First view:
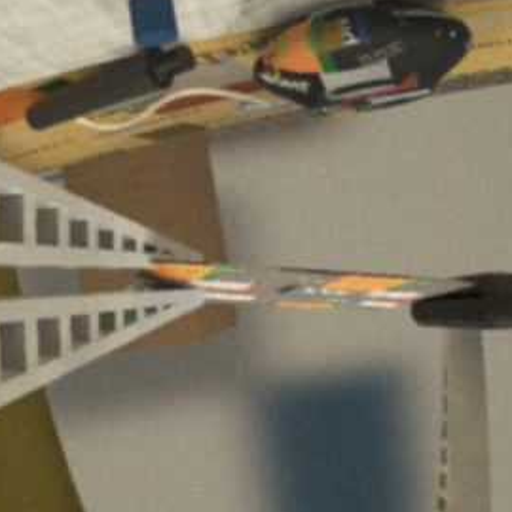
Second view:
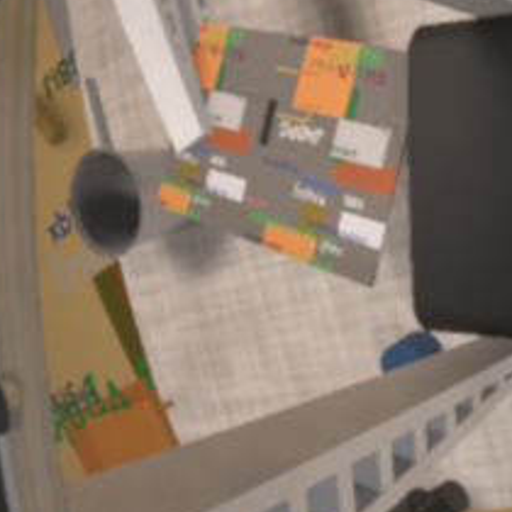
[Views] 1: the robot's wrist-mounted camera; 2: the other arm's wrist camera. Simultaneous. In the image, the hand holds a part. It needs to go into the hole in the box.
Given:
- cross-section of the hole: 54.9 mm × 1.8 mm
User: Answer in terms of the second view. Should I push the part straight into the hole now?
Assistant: No. Tilt the part's back end 13° down in the image and 3° towards the camera, pivoting on its leading end. Turn it 7° clockwise, as seen from its back end. Then push it straight in.
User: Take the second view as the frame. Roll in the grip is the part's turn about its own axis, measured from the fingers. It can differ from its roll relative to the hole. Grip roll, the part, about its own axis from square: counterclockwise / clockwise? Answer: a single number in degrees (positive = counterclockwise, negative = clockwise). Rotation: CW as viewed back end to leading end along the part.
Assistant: +10
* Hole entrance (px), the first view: (444, 297)
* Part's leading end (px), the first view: (421, 297)
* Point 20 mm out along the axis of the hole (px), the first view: (382, 297)
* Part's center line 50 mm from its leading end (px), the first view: (265, 288)
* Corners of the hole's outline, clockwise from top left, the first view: (415, 296), (482, 291), (482, 298), (415, 301)
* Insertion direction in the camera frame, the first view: [1.00, 0.00, 0.06]
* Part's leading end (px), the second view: (398, 171)
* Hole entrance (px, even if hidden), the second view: (426, 171)
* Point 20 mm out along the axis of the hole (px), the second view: (356, 173)
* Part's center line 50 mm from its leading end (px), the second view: (254, 133)
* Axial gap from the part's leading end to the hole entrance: 8 mm
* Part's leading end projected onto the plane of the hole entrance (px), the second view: (426, 170)
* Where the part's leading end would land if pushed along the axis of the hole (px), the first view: (444, 297)
